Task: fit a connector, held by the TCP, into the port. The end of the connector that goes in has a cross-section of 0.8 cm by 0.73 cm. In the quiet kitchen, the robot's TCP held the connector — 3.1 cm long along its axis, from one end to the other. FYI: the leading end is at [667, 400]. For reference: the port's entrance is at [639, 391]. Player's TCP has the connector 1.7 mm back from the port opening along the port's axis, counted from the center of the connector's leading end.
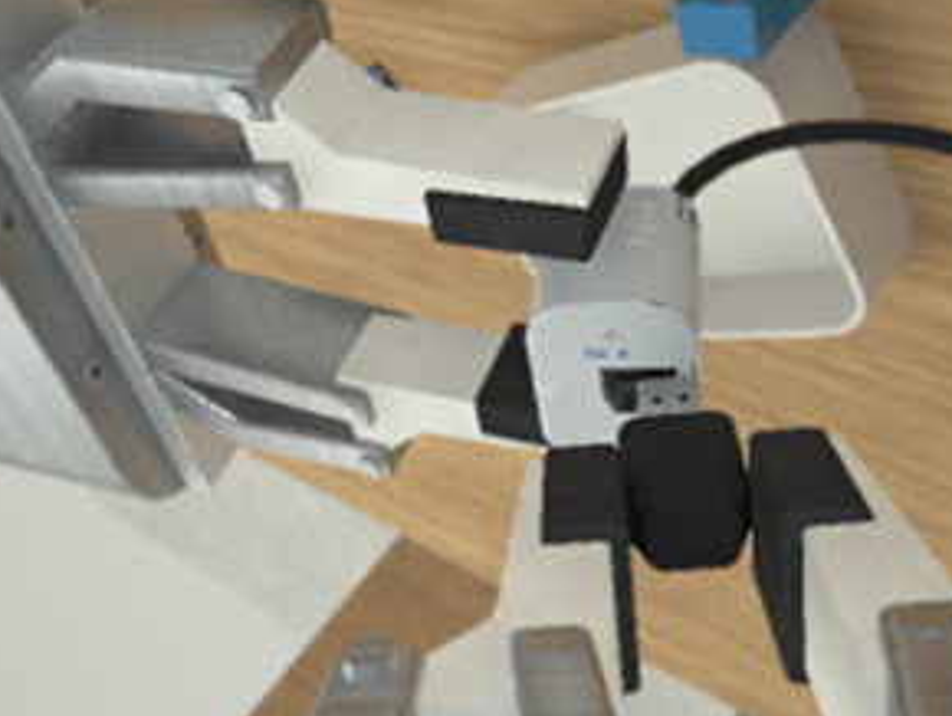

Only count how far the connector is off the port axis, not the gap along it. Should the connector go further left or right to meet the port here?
left

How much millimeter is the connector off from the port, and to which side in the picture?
4.0 mm to the right

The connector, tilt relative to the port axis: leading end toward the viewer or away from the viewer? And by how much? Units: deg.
Away, 17°

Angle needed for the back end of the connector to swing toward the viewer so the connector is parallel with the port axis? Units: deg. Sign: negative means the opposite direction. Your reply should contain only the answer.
-17
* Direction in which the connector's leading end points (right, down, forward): [0.04, -0.52, 0.85]
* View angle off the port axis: 48°
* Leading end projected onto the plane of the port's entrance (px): [668, 391]
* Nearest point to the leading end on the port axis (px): [638, 400]
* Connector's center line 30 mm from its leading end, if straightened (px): [657, 586]
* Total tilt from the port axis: 19°
